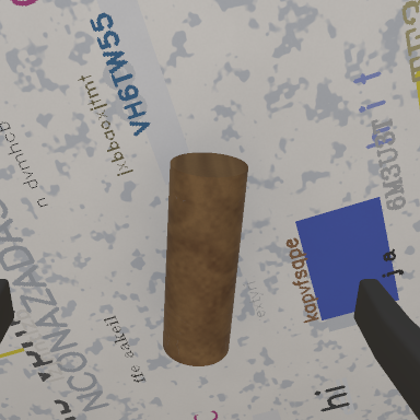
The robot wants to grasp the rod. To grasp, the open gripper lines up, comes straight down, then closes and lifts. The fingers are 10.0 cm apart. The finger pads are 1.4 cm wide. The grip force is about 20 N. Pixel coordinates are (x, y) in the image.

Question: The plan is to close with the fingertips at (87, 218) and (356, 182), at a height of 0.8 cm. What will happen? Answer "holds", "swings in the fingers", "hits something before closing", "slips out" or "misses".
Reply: holds
